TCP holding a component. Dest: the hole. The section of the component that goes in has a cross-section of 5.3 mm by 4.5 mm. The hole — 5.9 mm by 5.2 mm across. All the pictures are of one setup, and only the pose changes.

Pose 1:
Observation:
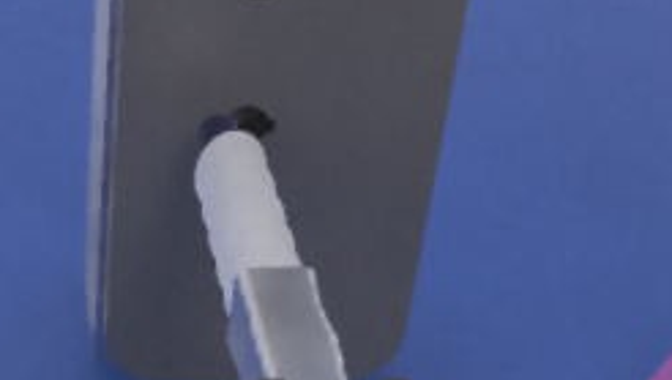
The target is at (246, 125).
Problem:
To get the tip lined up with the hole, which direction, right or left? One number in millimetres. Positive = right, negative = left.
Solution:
3.3

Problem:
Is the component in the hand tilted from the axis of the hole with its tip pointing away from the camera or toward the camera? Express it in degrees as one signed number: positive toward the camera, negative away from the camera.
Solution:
3

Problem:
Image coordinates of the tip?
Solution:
(217, 130)

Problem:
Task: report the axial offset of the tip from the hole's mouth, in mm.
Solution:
0.3 mm

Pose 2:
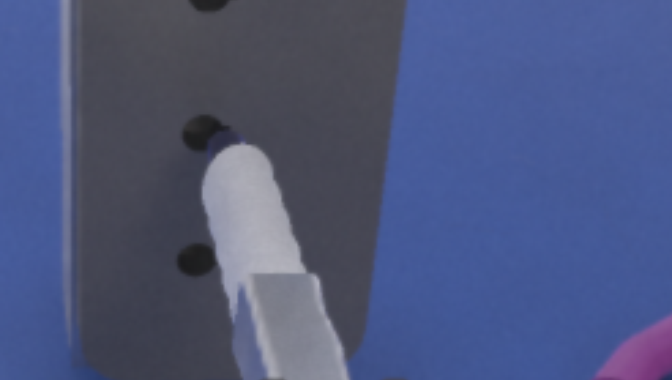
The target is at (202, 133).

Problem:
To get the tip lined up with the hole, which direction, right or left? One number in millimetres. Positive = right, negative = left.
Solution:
-2.1

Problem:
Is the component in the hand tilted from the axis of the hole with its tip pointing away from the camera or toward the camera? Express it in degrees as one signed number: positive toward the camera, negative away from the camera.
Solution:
1

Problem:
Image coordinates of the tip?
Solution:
(225, 146)

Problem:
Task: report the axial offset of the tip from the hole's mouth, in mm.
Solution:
7.0 mm

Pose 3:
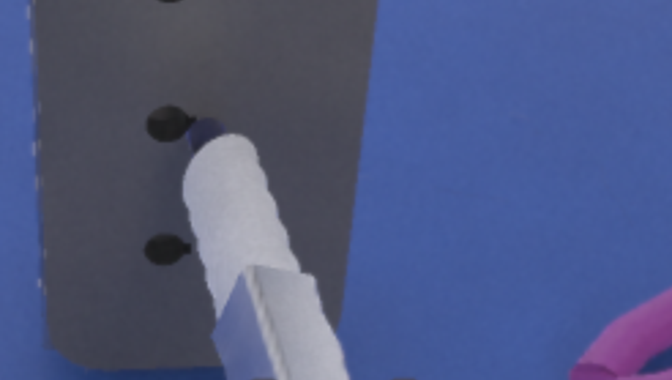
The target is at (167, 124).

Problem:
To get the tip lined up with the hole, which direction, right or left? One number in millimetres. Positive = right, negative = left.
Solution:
-4.1

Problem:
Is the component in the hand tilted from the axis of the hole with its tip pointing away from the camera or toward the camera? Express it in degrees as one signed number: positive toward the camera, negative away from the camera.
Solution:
0

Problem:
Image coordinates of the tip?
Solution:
(206, 133)

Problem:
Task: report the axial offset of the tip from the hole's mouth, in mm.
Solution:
2.1 mm

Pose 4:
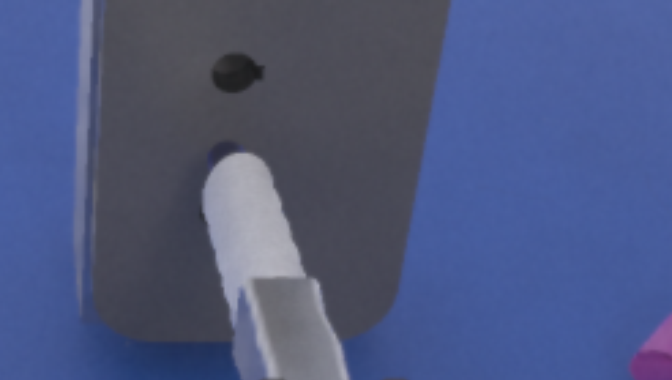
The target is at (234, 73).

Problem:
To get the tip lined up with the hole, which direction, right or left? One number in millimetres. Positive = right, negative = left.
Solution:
3.7

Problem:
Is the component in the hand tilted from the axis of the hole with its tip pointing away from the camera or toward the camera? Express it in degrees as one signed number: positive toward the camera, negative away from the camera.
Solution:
-1

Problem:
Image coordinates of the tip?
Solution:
(226, 156)

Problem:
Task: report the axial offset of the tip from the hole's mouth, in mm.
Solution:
0.2 mm

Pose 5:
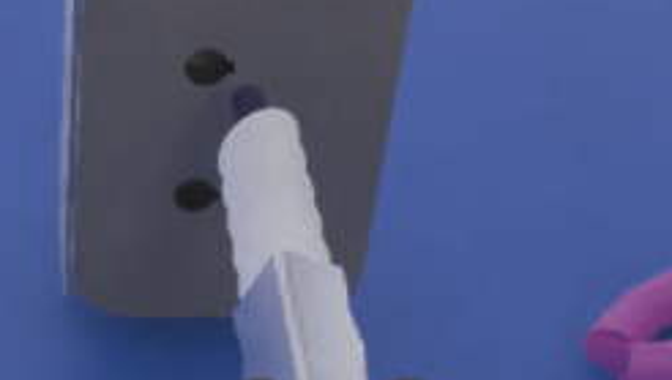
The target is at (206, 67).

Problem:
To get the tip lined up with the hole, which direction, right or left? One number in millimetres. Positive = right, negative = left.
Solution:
-3.6

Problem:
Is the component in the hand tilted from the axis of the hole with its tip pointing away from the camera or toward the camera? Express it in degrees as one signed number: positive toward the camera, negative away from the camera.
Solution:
4

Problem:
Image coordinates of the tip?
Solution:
(248, 100)

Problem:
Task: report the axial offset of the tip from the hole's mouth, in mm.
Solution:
7.4 mm

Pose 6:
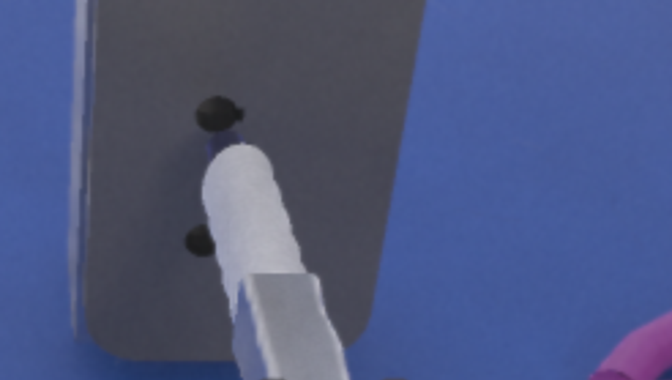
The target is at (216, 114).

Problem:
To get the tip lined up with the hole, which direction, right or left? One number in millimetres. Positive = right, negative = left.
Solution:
0.0

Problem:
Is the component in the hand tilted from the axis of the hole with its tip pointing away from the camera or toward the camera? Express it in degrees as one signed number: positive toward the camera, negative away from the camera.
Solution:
0

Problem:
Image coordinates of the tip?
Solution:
(225, 146)

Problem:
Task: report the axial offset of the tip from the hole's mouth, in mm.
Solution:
7.3 mm
